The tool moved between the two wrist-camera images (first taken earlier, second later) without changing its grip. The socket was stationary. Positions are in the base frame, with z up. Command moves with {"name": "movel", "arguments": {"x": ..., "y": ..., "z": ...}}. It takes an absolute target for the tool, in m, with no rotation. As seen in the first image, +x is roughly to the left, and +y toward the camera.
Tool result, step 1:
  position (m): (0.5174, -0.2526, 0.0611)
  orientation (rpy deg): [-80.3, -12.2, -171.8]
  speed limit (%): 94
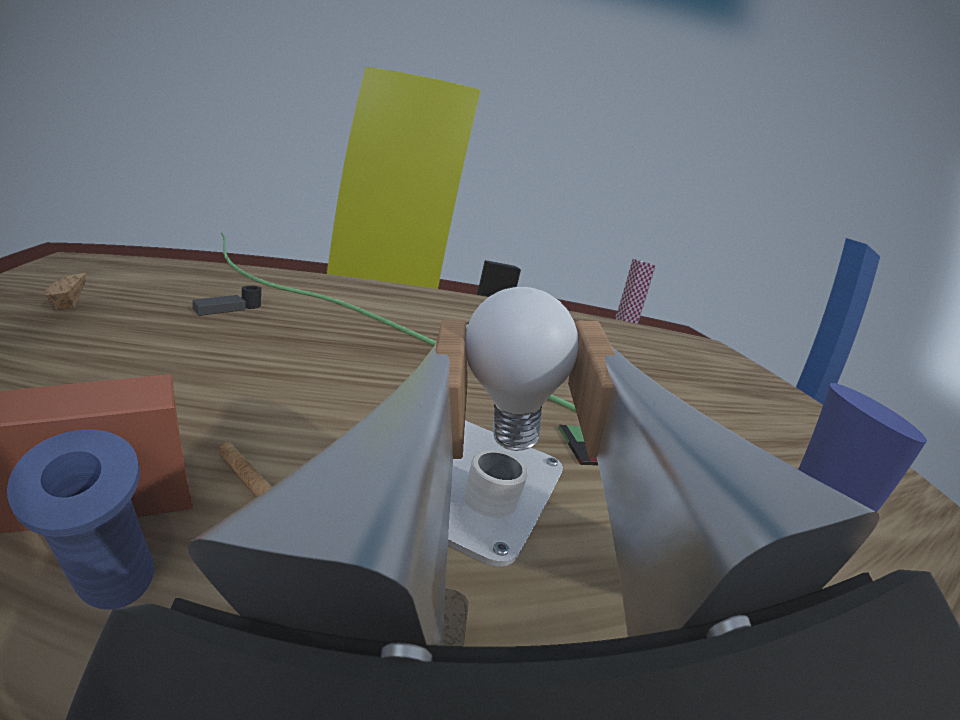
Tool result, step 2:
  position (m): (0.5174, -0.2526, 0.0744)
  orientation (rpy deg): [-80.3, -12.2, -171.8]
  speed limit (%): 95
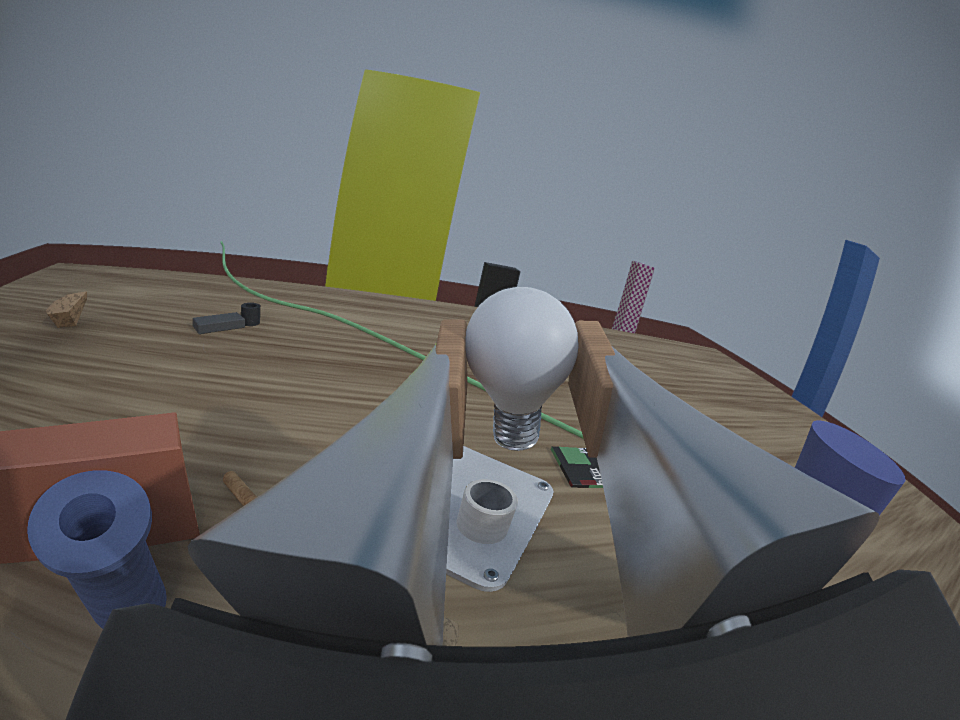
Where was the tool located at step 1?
(0.5174, -0.2526, 0.0611)
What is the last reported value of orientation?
[-80.3, -12.2, -171.8]
